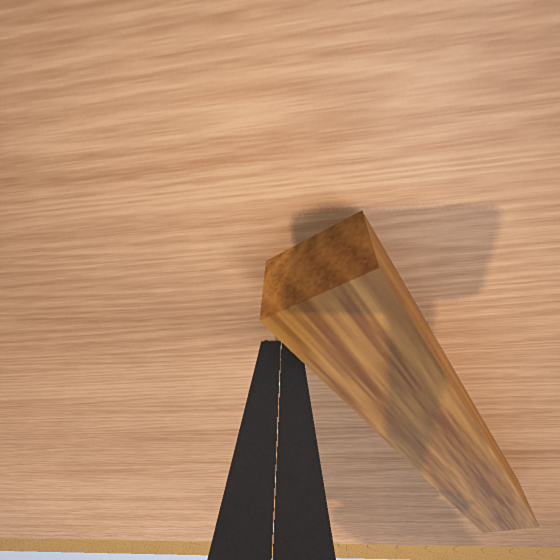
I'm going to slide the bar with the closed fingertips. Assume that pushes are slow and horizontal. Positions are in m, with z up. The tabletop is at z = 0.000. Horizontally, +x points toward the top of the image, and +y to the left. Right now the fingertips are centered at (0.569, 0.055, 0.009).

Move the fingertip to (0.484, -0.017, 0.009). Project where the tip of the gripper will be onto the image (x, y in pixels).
(431, 465)

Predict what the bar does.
It slides along with almost no turn.

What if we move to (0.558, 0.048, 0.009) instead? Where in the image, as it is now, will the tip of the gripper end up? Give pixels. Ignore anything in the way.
(302, 372)

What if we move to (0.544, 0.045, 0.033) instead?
(312, 470)
